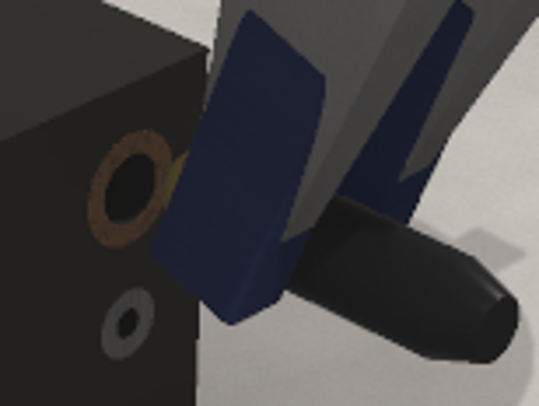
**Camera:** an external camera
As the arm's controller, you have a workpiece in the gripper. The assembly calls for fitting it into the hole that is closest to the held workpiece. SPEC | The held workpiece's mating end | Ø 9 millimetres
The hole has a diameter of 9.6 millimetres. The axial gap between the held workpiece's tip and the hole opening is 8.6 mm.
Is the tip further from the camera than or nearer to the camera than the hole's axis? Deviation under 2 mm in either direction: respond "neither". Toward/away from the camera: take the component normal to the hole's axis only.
nearer
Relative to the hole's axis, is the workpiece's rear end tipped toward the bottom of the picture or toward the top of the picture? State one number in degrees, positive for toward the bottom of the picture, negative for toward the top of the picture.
0
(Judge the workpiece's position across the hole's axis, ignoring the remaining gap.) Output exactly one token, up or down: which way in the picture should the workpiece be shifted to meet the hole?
down
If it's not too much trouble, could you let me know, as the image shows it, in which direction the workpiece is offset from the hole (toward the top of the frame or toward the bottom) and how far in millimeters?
Toward the top of the frame, 3.6 mm
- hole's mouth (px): (130, 189)
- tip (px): (179, 179)
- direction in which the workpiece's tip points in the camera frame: [-0.75, -0.43, 0.50]
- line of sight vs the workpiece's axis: 54°
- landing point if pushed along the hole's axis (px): (128, 155)
